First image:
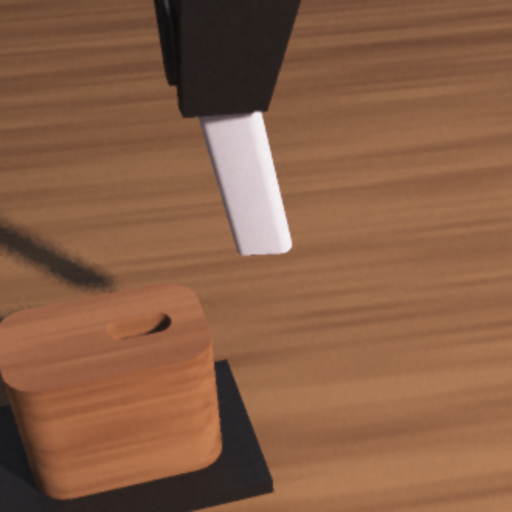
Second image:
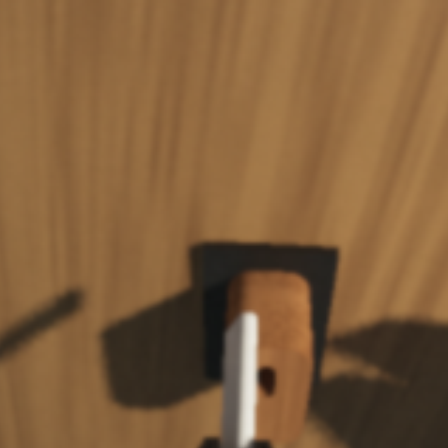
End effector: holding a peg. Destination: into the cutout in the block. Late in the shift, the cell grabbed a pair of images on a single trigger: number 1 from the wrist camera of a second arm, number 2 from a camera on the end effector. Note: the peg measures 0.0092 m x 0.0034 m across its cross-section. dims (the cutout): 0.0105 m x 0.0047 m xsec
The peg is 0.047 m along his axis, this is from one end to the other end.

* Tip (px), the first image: (264, 249)
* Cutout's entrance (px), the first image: (138, 326)
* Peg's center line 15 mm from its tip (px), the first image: (244, 172)
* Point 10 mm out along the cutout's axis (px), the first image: (130, 275)
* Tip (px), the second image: (240, 324)
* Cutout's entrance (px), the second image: (265, 382)
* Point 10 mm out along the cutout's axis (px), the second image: (264, 417)
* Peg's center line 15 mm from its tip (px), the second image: (238, 391)
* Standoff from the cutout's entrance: 5.4 mm
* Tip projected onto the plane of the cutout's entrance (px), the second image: (241, 306)
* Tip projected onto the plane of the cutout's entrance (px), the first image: (265, 275)
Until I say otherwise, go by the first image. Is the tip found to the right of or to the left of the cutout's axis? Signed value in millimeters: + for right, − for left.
21.3
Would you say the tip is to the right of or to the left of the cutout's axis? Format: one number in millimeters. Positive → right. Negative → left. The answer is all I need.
21.3
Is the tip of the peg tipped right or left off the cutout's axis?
Right
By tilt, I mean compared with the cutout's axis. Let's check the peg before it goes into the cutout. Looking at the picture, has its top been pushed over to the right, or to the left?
Left
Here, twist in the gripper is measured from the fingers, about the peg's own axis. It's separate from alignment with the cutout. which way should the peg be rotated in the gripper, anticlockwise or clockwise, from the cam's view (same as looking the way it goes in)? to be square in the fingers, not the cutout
anticlockwise
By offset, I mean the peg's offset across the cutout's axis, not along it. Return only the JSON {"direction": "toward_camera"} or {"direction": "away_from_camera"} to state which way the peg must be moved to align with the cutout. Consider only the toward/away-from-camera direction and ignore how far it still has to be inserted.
{"direction": "toward_camera"}
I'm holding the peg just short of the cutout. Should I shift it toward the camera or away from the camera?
I should shift it toward the camera.
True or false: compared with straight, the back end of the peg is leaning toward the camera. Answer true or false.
true
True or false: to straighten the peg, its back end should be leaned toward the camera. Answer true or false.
false
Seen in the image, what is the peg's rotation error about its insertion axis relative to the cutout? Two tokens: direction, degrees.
clockwise 24
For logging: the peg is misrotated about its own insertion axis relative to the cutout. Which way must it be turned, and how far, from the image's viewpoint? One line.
counterclockwise 24 degrees
